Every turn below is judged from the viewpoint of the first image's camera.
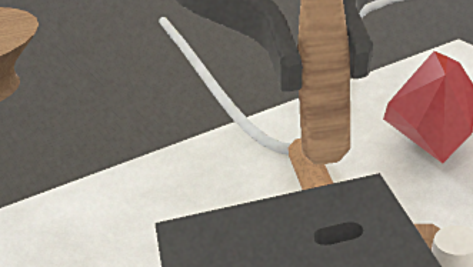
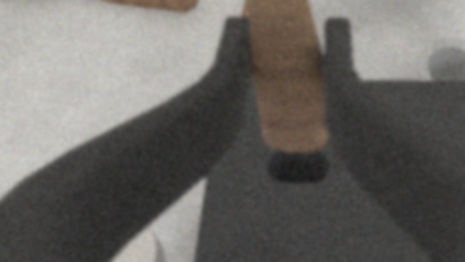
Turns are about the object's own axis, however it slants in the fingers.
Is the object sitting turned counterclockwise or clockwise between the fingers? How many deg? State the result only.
3° clockwise
